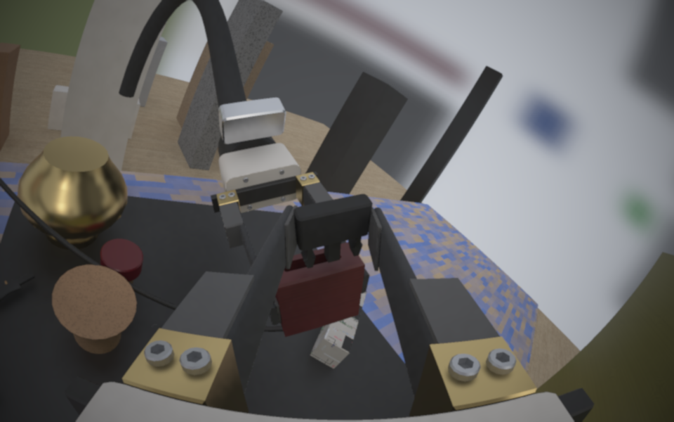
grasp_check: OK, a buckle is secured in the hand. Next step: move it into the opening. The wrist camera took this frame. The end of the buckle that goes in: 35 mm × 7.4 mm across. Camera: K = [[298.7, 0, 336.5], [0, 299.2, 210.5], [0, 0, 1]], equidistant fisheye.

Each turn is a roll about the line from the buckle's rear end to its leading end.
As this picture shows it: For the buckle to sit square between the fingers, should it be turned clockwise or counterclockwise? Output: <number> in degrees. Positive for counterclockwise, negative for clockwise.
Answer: -21

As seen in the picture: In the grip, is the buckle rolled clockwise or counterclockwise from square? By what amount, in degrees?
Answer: Counterclockwise, 21°

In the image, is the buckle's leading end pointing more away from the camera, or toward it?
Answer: Away

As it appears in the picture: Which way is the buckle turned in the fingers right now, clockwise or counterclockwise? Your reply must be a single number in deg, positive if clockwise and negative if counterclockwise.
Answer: -21
